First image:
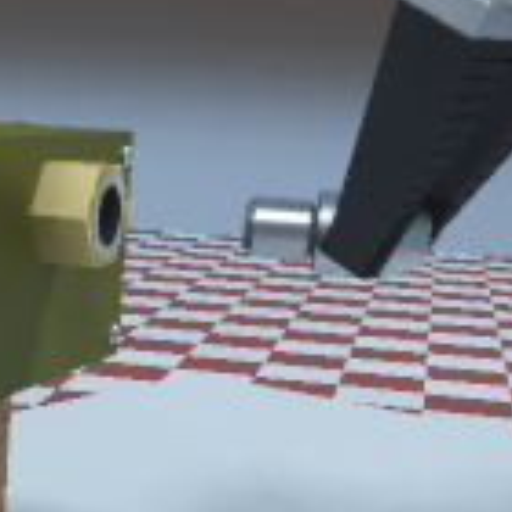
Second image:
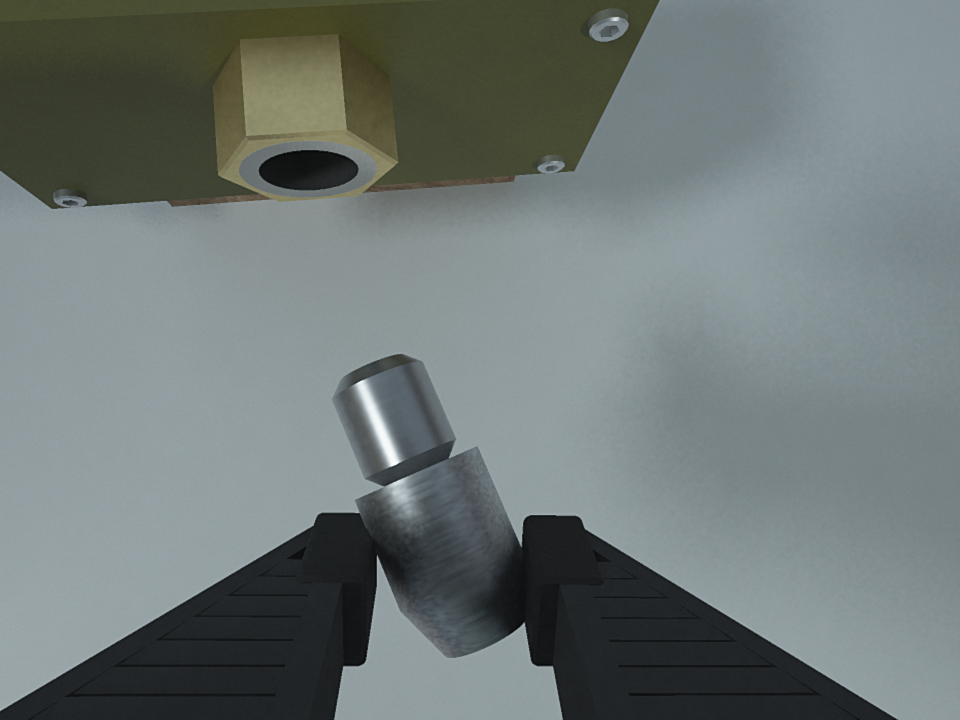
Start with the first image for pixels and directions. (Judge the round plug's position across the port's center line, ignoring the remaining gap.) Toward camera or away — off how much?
5.7 mm away from the camera.

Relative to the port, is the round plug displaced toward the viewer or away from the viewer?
Away from the viewer

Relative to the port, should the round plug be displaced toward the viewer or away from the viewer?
Toward the viewer

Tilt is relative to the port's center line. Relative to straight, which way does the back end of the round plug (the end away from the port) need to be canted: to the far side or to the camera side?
Camera side

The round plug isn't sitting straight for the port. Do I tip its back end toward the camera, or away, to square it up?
Toward

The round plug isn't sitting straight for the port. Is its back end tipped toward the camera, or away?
Away
